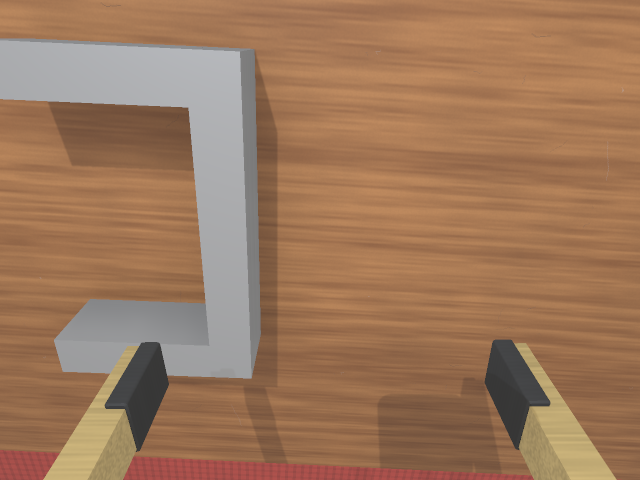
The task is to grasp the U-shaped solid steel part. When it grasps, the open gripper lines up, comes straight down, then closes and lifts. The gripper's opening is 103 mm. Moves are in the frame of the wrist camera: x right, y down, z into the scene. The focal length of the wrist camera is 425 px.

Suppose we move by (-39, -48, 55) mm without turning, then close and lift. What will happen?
It's held firmly, and lifts cleanly.

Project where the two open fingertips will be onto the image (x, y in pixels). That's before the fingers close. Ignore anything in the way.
(124, 220) and (352, 218)

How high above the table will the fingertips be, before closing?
7 mm

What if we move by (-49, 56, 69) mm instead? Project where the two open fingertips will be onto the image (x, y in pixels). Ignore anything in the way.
(114, 437) and (328, 436)
